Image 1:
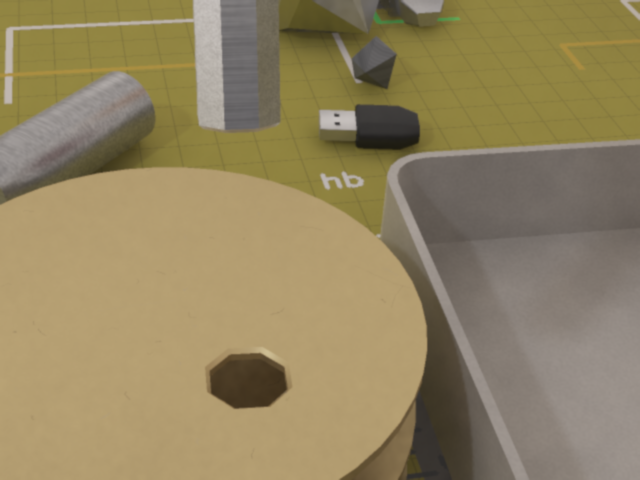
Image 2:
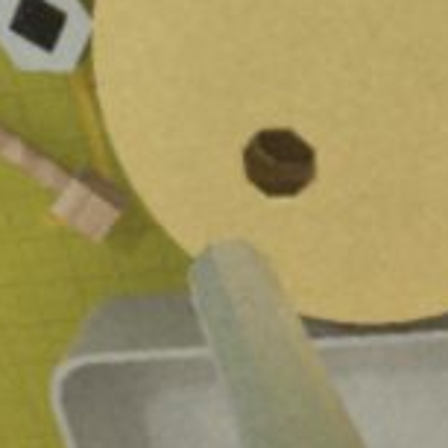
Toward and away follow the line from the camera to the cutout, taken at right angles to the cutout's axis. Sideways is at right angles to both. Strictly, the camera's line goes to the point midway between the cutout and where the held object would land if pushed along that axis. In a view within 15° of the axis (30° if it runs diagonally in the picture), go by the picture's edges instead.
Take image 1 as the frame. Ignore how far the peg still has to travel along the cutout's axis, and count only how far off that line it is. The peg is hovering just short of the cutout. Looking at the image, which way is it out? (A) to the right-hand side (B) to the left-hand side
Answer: B
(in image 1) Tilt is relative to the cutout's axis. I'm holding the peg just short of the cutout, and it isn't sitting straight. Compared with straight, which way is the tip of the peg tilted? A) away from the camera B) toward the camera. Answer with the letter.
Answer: B
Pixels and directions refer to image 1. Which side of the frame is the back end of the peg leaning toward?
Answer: Left
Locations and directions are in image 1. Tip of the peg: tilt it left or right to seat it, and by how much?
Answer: Left by 3°
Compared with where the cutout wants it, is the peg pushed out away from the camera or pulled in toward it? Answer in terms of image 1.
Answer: Pulled in
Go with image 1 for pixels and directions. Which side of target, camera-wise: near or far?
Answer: Near.
